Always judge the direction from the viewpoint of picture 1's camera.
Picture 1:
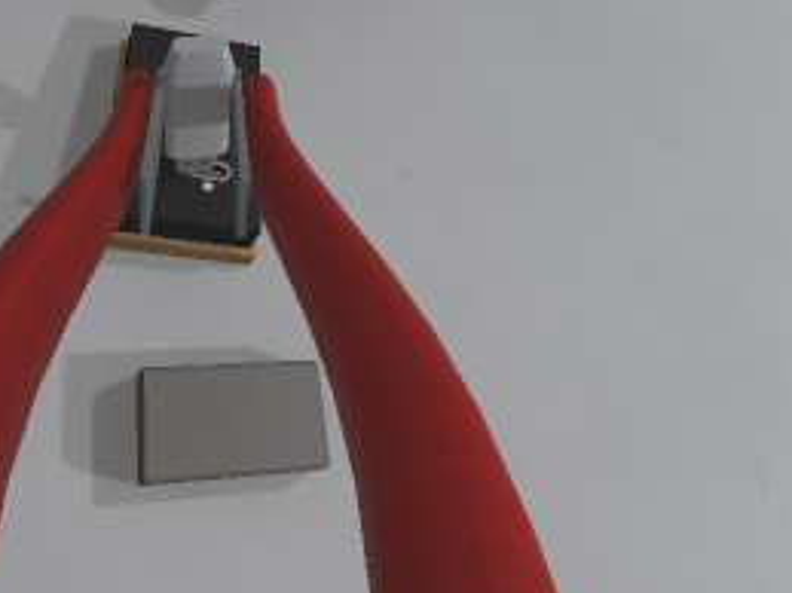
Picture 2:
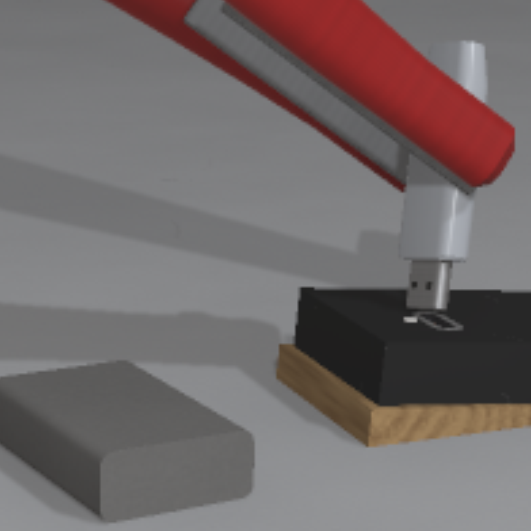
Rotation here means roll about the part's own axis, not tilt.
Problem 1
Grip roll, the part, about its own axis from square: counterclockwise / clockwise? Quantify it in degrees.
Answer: Counterclockwise, 9 degrees
